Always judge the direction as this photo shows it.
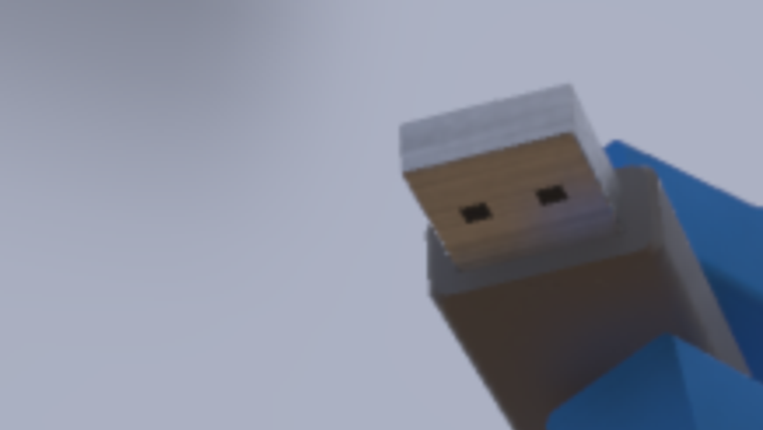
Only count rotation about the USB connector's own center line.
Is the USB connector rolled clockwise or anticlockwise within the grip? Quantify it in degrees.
Clockwise, 7°
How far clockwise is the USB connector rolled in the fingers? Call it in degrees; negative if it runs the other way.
7
